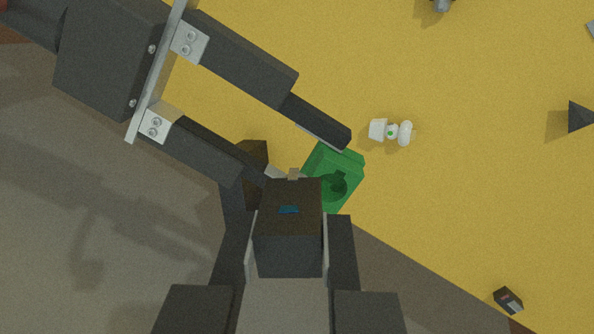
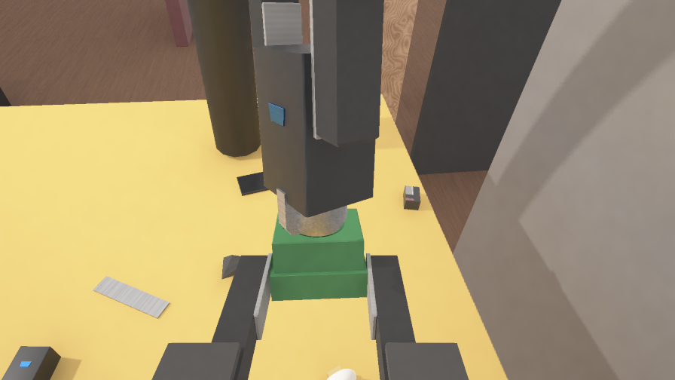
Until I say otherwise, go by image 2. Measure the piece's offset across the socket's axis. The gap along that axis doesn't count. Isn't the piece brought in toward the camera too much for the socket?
Yes
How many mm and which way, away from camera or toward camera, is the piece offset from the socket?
21.3 mm toward the camera.
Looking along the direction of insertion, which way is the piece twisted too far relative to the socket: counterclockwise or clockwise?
counterclockwise
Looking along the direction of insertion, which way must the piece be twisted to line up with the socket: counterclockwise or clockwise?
clockwise
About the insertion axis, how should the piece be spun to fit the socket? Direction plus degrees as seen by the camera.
CW 32°
